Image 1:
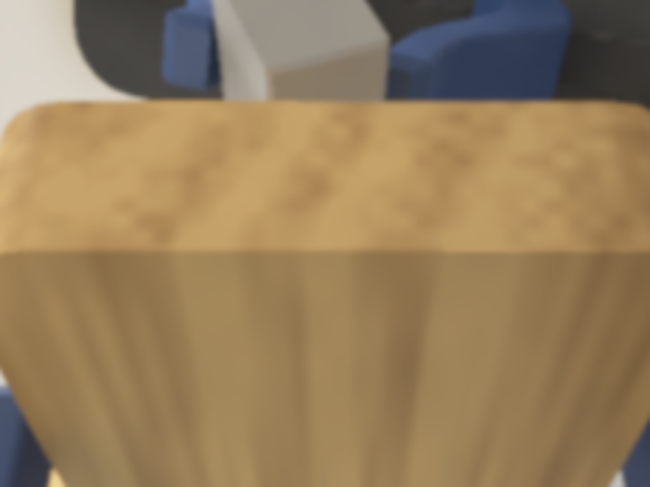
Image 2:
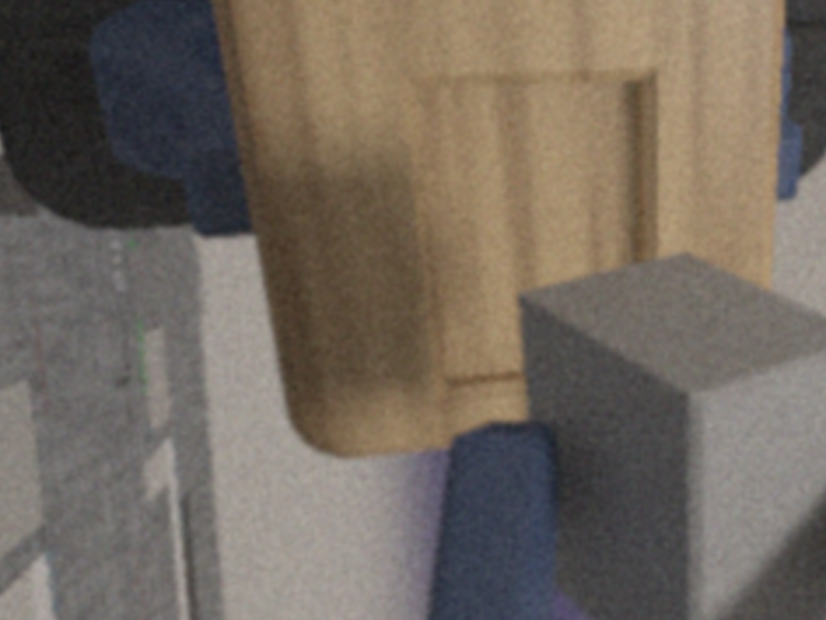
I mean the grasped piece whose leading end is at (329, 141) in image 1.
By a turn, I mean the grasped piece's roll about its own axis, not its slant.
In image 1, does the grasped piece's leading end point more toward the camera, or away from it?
Toward

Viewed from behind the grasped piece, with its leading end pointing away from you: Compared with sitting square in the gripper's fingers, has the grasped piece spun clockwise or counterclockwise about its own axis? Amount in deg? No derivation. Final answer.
0 deg
